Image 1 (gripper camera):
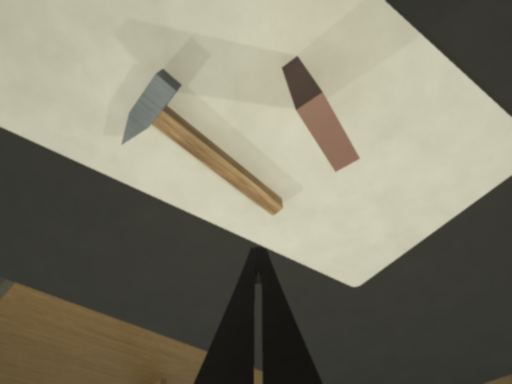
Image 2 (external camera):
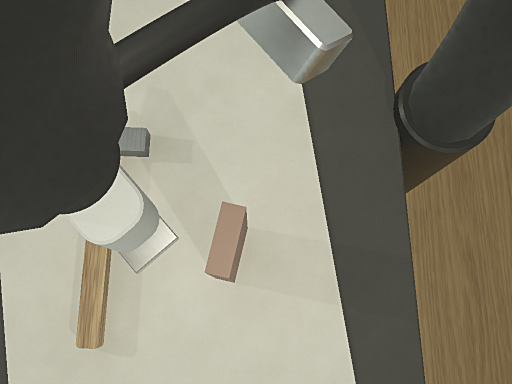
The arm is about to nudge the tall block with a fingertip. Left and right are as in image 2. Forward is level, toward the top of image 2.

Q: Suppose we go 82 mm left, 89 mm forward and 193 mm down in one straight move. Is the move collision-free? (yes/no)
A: no
